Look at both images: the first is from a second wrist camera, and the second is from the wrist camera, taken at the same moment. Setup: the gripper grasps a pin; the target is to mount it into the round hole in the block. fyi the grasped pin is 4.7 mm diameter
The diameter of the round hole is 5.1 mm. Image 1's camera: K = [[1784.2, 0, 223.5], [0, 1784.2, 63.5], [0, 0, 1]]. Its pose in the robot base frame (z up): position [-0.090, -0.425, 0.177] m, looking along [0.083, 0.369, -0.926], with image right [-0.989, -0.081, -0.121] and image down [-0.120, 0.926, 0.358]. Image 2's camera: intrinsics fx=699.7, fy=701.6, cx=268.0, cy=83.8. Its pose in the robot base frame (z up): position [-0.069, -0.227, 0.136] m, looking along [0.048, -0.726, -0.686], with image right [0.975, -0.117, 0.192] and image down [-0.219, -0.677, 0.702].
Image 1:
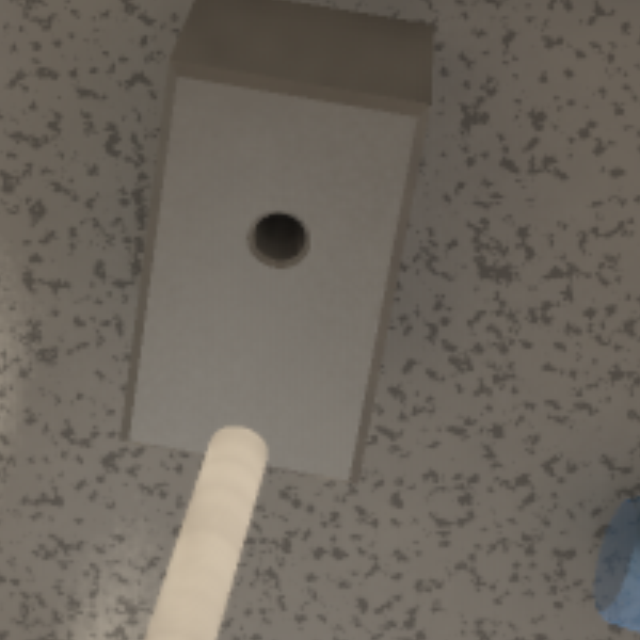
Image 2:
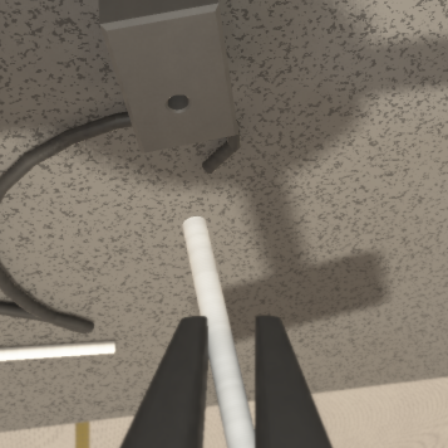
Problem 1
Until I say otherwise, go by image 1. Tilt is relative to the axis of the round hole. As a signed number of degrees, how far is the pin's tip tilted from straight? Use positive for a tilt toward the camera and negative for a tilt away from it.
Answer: +4°
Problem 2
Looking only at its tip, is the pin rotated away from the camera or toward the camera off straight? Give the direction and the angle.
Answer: Toward the camera, 4°
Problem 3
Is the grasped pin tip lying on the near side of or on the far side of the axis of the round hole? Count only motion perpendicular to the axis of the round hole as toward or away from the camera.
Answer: Far side
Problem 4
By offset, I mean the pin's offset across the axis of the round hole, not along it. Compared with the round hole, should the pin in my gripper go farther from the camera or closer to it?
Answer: It should go closer to the camera.
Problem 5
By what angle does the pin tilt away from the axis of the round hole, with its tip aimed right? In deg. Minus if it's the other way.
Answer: +3
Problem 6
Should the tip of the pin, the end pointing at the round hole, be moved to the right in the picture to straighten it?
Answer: No
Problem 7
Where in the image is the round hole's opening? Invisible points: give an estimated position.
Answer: (279, 239)
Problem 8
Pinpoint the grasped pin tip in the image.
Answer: (238, 451)
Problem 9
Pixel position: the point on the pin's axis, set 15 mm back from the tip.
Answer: (199, 576)
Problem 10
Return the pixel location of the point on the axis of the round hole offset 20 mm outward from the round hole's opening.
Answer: (257, 343)
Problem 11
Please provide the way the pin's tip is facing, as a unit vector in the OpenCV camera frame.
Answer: [0.19, -0.41, 0.89]
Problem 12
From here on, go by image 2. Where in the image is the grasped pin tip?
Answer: (194, 224)
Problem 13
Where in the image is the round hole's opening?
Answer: (178, 104)
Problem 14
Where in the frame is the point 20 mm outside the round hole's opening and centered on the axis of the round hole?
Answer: (188, 171)
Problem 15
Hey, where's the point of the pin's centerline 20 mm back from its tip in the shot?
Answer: (213, 312)
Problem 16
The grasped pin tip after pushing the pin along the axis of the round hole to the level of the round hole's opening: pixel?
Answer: (176, 99)
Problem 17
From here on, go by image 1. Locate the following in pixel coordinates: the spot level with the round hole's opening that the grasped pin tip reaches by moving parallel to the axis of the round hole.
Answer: (278, 253)
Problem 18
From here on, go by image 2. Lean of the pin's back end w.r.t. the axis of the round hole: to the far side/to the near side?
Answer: Near side
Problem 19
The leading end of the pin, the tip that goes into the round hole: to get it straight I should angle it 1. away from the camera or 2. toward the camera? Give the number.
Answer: 2
